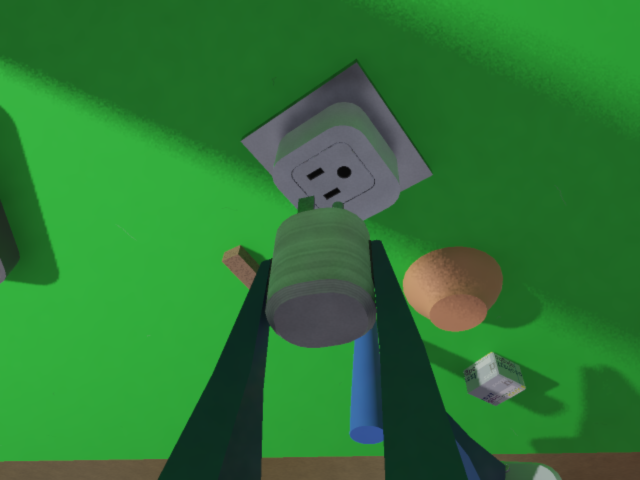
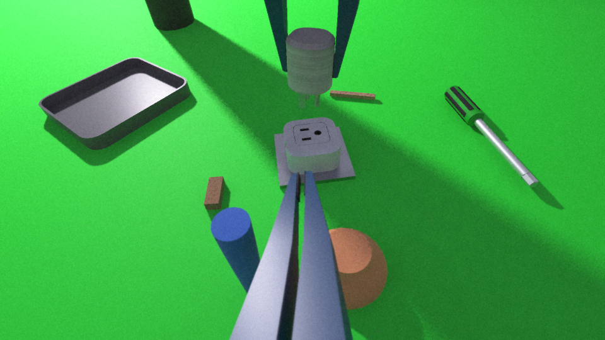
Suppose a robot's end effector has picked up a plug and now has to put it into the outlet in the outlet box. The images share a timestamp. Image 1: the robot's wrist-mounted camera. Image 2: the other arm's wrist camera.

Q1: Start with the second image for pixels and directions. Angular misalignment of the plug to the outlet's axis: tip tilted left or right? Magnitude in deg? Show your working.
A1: Tip at [309, 104]
50 mm back along its center line: [310, 46]
If it were straight, that would be at [308, 46]
The difference has a component of 2.6 px right
At about 1.41 px/mm, that's 2.6 / 1.41 = 1.8 mm
Its tail end leans asin(1.8 / 50) = 2° that way, so its tip points left
Answer: Left, 2°
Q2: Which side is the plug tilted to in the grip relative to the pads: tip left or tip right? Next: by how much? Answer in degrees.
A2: 0°
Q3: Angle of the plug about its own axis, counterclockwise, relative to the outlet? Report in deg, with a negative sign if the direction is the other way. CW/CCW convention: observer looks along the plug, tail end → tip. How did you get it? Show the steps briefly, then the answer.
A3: Across its tip, its midline runs from [300, 103] to [319, 105]
Matched to the outlet, that would run from [300, 105] to [319, 103]
So it's rolled about 22° clockwise
Answer: -22
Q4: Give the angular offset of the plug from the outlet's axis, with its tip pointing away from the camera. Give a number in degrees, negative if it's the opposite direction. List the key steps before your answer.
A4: Tip at [309, 104]
50 mm back along its center line: [310, 46]
If it were straight, that would be at [308, 46]
The difference has a component of 0.4 px closer to the camera
At about 0.65 px/mm, that's 0.4 / 0.65 = 0.6 mm
Its tail end leans asin(0.6 / 50) = 1° that way, so its tip points farther from the camera
Answer: 1
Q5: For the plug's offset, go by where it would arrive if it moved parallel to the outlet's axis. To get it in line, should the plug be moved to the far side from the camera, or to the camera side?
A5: To the camera side, 5.0 mm.
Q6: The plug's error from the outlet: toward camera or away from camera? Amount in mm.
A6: Away from camera, 5.0 mm.
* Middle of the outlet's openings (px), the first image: [333, 178]
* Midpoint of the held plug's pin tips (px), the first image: [323, 208]
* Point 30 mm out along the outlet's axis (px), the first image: [330, 220]
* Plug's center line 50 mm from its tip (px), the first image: [321, 302]
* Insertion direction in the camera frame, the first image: [0.06, -0.65, 0.76]
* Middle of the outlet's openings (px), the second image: [311, 133]
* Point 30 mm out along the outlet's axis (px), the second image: [310, 105]
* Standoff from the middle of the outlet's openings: 27.5 mm
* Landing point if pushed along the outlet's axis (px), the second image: [310, 129]
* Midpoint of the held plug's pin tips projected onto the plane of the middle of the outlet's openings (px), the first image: [326, 170]
